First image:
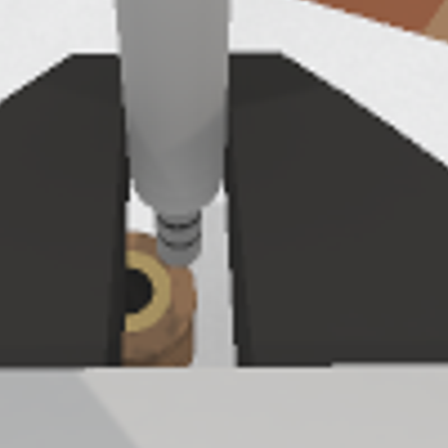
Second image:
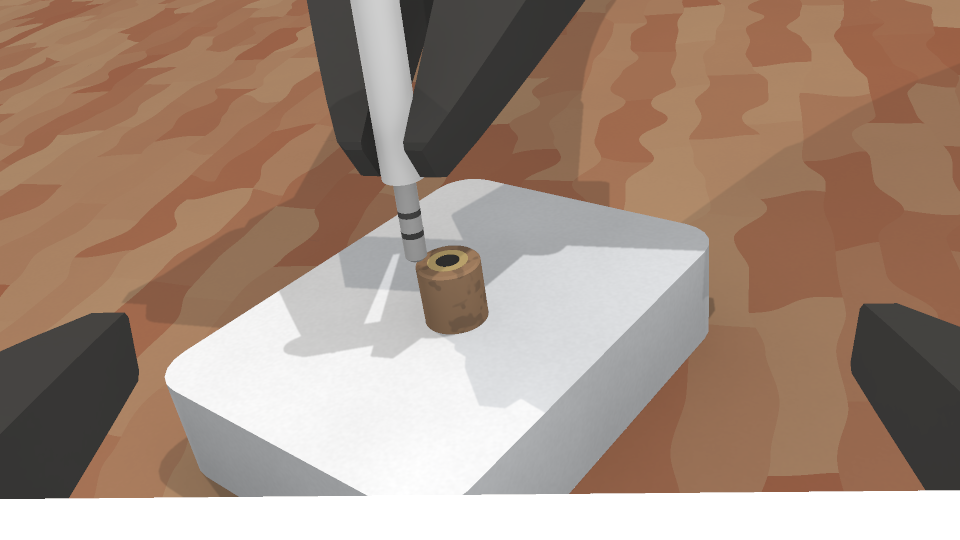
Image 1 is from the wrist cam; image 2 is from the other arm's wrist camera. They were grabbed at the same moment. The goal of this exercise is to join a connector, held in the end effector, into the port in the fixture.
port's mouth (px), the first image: (128, 291)
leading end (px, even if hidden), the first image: (179, 248)
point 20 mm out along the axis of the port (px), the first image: (120, 174)
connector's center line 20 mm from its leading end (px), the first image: (176, 133)
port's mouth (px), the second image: (447, 260)
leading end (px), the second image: (416, 258)
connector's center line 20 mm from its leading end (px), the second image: (397, 139)
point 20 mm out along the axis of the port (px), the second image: (427, 144)
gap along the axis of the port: 1.8 mm
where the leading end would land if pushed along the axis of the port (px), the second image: (418, 268)
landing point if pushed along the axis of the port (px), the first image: (179, 257)
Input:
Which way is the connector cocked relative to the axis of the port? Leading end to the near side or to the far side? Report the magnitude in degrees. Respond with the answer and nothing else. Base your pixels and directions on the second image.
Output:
1 deg to the near side
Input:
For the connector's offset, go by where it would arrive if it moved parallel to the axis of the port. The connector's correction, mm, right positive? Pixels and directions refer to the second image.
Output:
4.7 mm
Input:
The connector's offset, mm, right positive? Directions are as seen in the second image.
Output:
-4.7 mm
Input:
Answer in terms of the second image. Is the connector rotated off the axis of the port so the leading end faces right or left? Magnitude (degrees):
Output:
1 deg left
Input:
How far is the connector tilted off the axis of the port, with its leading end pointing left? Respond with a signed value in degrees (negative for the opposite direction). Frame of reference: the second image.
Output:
+1
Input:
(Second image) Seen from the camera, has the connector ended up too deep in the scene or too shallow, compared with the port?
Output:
Too shallow
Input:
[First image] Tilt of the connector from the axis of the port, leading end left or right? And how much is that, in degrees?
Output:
1 deg right
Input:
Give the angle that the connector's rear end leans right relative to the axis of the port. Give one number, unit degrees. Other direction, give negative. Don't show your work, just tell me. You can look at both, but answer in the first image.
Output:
-1
